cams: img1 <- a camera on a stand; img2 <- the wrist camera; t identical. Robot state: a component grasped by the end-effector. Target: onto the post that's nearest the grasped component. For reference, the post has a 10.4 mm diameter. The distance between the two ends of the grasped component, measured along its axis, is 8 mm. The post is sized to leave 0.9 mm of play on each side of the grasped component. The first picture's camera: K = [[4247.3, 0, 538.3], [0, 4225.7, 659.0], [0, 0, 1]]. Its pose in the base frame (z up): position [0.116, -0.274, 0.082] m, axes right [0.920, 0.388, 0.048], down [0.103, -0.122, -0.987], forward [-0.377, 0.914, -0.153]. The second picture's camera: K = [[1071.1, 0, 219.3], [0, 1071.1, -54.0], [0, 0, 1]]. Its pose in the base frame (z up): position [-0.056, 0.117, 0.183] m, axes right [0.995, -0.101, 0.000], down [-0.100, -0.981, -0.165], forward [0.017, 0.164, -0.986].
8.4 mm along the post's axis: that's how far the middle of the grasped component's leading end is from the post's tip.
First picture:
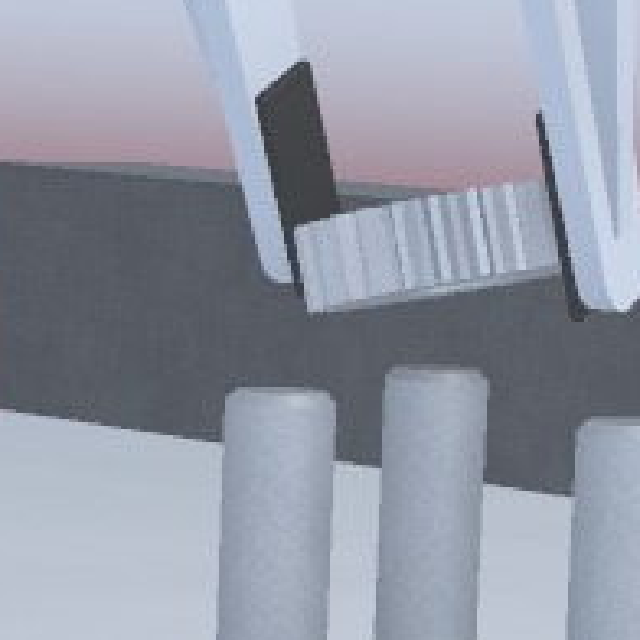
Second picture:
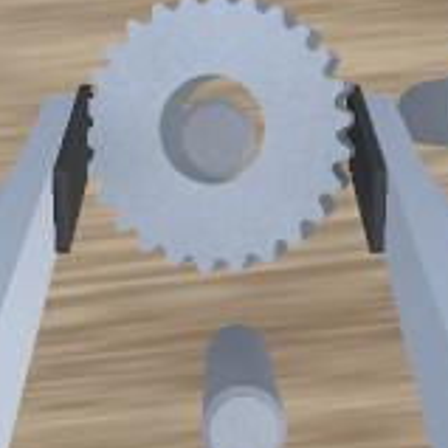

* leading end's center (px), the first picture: (462, 286)
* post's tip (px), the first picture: (437, 368)
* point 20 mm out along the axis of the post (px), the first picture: (446, 169)
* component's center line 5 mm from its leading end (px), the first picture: (453, 237)
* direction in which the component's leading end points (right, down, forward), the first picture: [0.17, 0.98, 0.05]
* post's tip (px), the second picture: (215, 138)
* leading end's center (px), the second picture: (228, 127)
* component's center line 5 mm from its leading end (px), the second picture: (218, 128)
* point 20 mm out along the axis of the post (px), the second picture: (214, 140)
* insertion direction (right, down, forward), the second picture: [0.00, 0.16, 0.99]
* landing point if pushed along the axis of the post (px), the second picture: (228, 127)
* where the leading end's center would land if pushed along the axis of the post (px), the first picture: (458, 368)
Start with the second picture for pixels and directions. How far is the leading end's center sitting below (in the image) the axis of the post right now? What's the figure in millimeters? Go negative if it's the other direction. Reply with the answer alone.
-1.4
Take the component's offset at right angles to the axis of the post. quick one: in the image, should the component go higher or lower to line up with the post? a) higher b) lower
b
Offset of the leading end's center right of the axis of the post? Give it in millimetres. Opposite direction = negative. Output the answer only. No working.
1.7
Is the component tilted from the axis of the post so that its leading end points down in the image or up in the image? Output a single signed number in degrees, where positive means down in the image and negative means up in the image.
-1
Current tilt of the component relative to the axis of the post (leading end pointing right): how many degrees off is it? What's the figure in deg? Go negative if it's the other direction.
14
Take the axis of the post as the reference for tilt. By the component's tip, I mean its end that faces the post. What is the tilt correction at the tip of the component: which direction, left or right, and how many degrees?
Left, 14°
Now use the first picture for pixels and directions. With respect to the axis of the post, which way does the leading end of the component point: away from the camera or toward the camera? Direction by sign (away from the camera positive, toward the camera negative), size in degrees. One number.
-6
